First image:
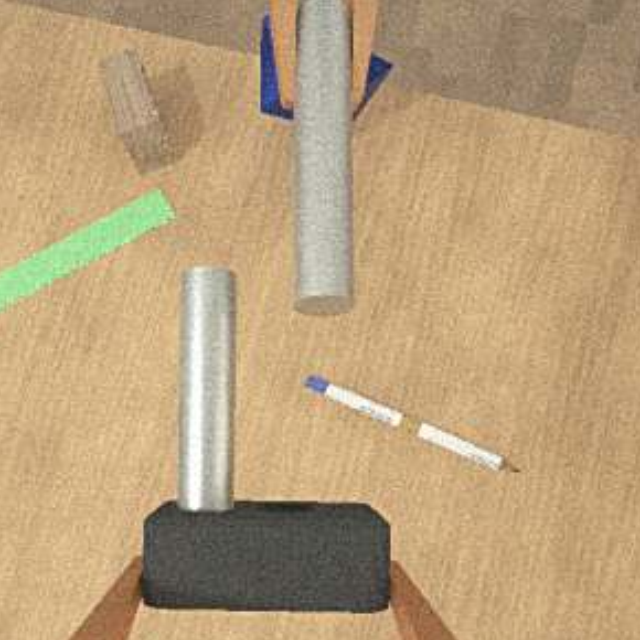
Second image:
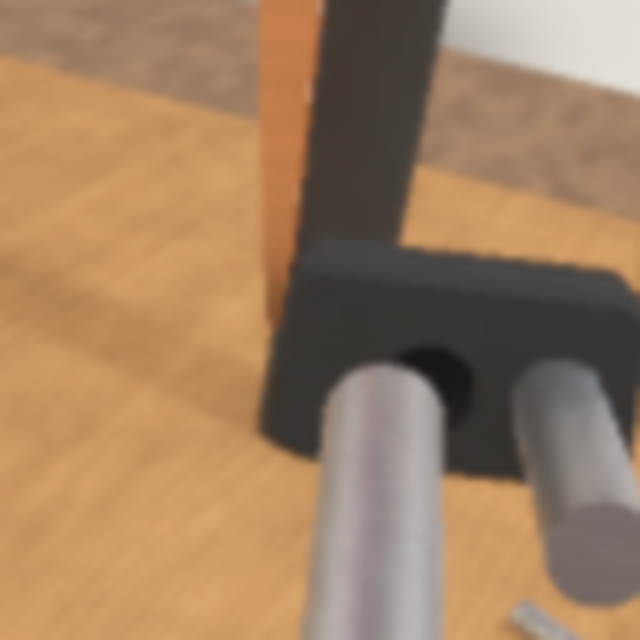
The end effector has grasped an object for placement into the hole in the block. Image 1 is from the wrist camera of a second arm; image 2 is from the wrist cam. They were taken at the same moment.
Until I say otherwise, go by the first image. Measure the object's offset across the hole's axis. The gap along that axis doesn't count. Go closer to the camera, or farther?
Farther.
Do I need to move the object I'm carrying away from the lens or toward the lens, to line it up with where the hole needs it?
I need to move it away from the lens.
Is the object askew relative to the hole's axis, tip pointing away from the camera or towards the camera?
towards
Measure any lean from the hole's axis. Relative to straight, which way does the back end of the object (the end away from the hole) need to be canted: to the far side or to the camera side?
Camera side
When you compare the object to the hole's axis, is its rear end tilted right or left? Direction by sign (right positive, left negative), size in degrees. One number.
-1
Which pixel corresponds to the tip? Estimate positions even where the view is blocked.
(323,306)
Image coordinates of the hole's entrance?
(285,507)
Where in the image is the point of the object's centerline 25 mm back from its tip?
(323,200)
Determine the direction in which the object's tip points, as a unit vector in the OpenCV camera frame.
[-0.01, 0.98, -0.18]
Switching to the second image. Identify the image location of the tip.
(383,416)
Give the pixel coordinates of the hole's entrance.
(428,391)
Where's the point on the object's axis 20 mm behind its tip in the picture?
(378,509)
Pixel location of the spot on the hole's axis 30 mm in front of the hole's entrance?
(432,462)
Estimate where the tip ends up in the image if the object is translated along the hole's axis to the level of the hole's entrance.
(386,316)
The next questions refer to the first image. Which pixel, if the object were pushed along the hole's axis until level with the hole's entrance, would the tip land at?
(320,515)
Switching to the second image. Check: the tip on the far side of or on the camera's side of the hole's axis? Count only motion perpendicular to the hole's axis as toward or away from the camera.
camera's side
